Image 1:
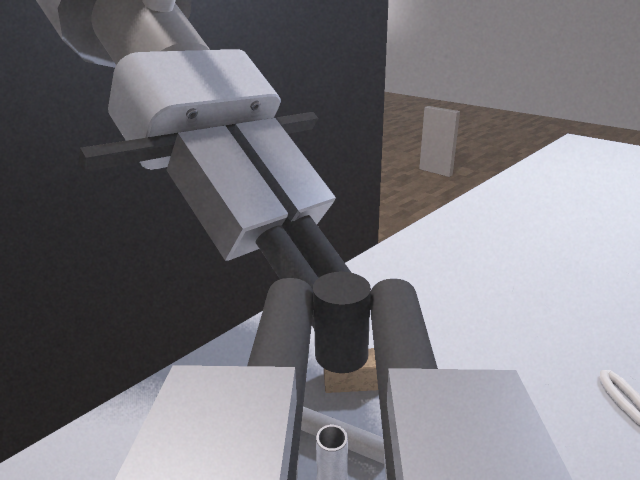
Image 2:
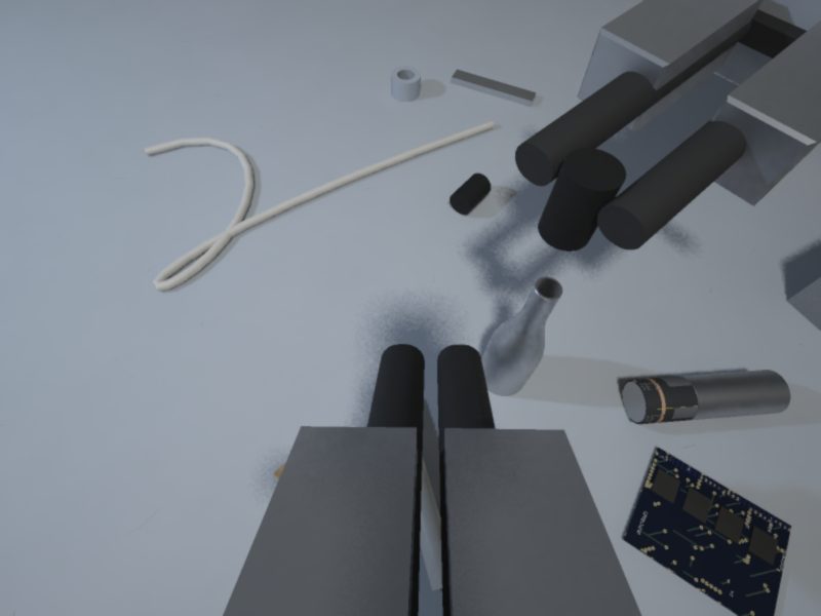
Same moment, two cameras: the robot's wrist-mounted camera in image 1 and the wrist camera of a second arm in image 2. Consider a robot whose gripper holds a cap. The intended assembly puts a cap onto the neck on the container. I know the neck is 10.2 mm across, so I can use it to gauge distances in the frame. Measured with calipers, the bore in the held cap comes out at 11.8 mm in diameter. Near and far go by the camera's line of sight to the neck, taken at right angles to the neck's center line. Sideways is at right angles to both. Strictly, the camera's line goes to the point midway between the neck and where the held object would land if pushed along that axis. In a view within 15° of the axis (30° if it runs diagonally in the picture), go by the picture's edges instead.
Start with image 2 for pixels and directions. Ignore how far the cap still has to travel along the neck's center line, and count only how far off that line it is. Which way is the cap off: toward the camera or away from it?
Toward the camera, 2.7 mm.
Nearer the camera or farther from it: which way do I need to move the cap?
Farther from it.
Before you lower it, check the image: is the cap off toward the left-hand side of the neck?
Yes
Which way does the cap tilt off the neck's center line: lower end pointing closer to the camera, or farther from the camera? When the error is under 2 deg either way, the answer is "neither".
neither
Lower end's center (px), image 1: (341, 354)
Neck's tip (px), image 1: (331, 437)
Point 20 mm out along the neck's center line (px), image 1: (331, 391)
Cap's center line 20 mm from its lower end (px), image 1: (341, 299)
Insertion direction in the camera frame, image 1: [0.02, 0.88, 0.48]
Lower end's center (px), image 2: (563, 231)
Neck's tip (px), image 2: (548, 288)
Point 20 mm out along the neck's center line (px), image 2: (567, 253)
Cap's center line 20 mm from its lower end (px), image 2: (588, 180)
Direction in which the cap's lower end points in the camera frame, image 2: [-0.03, 0.51, 0.86]
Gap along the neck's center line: 30.9 mm
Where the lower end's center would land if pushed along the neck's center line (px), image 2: (535, 288)
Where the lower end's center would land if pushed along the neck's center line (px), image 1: (341, 427)
